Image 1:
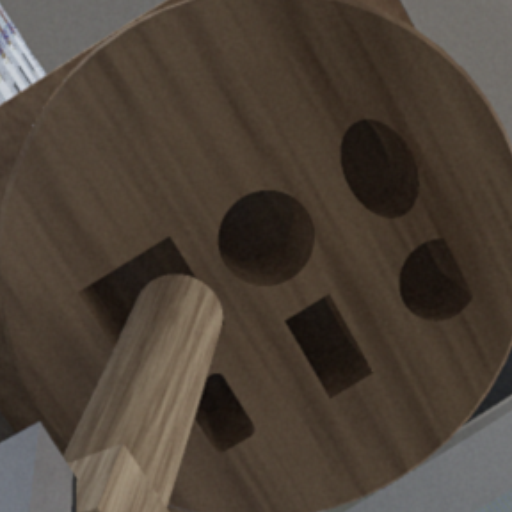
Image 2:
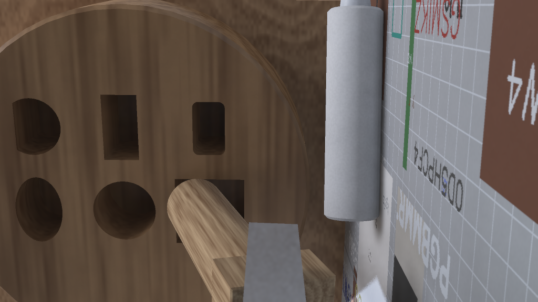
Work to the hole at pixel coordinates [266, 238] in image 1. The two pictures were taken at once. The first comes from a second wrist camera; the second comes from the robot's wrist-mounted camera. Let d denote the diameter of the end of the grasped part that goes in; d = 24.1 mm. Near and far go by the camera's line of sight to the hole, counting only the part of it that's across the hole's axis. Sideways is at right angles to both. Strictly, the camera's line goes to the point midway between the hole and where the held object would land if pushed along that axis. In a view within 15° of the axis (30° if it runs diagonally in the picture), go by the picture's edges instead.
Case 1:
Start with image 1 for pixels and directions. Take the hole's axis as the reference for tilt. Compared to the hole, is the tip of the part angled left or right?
Right.
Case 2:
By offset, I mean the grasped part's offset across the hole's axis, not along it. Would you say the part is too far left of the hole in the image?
Yes
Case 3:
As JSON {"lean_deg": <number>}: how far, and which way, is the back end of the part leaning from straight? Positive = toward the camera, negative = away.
{"lean_deg": -3}
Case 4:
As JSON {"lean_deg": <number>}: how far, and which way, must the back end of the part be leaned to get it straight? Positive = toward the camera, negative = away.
{"lean_deg": 3}
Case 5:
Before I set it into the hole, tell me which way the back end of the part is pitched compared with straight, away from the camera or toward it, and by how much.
Away from the camera by 3°
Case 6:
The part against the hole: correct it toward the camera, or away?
toward the camera
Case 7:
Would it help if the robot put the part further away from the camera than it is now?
No
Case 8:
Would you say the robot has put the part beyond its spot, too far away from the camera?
Yes
